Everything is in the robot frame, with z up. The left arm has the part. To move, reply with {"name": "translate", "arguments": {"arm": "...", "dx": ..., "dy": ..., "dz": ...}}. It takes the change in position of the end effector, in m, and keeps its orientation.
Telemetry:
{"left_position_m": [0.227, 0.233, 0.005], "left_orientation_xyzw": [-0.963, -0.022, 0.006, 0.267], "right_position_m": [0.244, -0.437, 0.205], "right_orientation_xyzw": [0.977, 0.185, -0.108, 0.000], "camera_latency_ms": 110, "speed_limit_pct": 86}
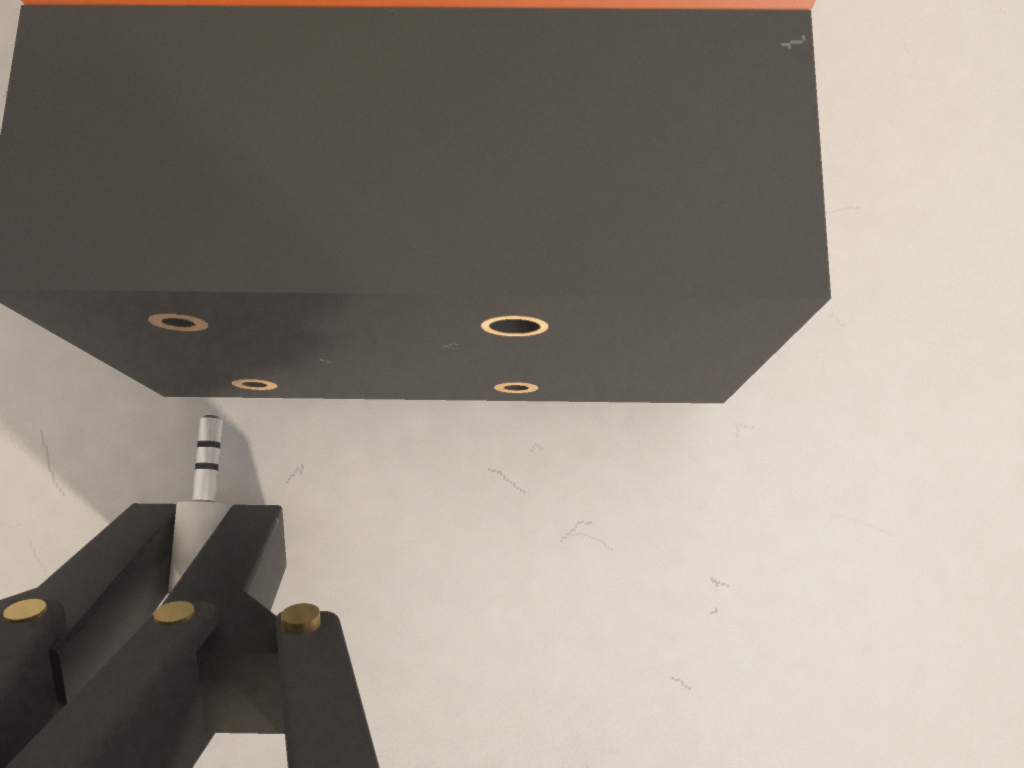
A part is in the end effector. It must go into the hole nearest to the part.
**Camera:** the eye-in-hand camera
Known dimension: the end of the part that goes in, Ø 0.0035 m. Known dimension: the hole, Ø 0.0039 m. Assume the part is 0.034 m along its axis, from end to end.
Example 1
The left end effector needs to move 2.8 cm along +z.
{"name": "translate", "arguments": {"arm": "left", "dx": 0.000, "dy": 0.000, "dz": 0.028}}
